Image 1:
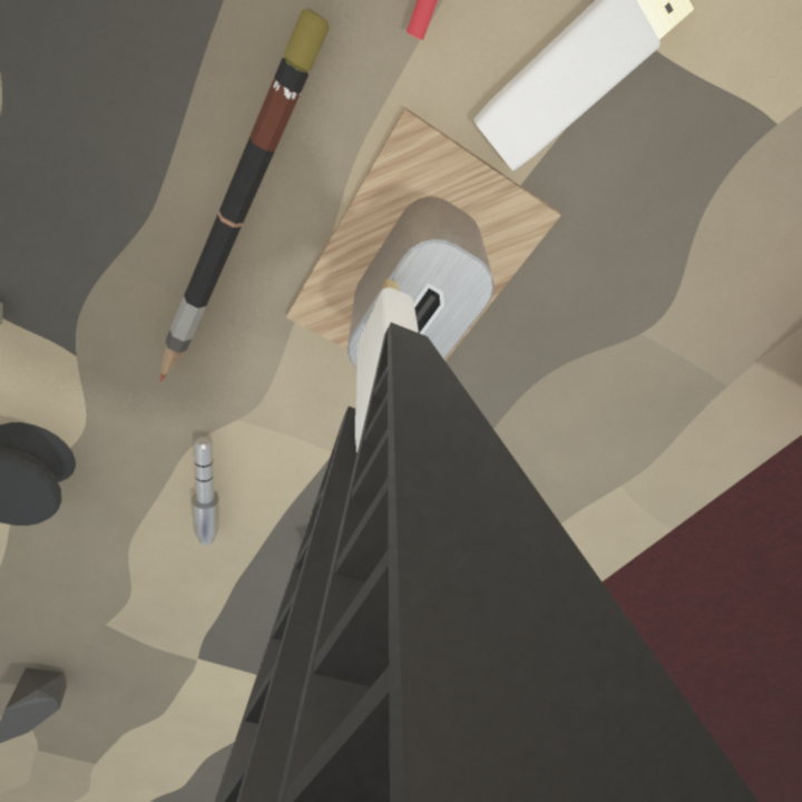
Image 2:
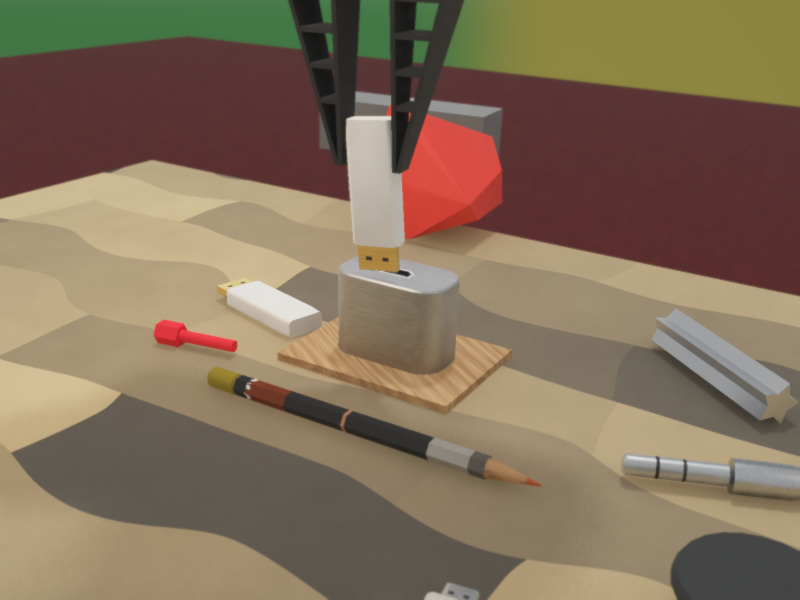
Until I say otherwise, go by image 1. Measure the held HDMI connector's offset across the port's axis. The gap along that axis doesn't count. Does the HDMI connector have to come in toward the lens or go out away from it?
out
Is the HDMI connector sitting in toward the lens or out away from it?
in
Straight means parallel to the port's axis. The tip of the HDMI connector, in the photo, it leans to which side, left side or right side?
left
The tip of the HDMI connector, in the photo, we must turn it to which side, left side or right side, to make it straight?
right
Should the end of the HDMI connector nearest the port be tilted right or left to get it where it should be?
right
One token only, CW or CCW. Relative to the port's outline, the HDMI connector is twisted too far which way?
CCW
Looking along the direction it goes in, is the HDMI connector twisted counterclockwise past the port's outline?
Yes.
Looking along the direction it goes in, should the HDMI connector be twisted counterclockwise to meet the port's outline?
No.
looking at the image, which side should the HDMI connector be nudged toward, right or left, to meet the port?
right
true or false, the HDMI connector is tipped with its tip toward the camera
false
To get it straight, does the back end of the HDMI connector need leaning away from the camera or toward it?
Away from the camera
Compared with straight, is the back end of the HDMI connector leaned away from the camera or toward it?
Toward the camera
